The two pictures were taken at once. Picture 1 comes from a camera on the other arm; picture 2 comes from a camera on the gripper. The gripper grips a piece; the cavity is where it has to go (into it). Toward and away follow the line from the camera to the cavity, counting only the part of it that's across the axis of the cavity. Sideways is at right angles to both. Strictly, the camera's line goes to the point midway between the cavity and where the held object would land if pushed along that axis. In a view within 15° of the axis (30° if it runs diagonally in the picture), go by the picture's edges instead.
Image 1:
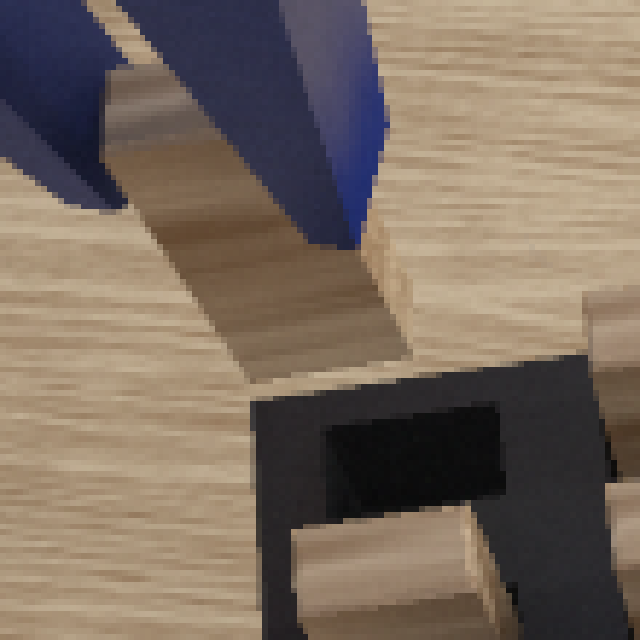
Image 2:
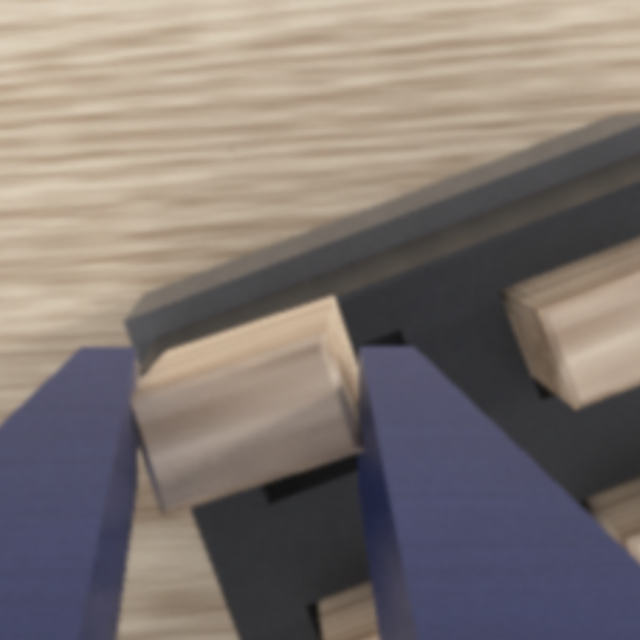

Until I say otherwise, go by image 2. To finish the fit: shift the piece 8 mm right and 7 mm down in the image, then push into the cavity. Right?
Not yet. Tilt the piece's back end 4 degrees right, pivoting on its tip. Turn it 2 degrees counterclockwise, as seen from its back end. Then make that move, and push it straight in.
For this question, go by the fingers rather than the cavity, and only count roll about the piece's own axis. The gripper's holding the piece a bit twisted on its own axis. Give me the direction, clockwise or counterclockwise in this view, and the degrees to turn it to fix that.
Clockwise, 19°
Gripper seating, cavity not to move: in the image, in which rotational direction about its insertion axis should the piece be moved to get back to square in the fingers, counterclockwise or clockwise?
Clockwise
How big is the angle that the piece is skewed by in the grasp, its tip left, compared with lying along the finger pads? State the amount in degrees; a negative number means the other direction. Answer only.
-4
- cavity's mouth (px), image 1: [413, 461]
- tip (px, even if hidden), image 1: [334, 335]
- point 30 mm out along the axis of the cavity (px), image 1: [342, 304]
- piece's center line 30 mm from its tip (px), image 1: [229, 154]
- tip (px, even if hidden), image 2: [266, 371]
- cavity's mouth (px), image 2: [334, 417]
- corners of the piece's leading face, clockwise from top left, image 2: [176, 354], [329, 304], [357, 387], [203, 438]
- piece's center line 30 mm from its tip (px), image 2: [248, 411]
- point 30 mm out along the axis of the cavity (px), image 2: [347, 457]
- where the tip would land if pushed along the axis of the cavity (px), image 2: [265, 358]
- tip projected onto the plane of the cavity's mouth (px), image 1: [366, 404]
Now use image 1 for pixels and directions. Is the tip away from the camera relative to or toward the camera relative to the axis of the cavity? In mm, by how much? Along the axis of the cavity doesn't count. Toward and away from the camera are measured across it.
away, 11 mm
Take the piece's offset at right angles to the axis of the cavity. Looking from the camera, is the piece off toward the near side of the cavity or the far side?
Far side
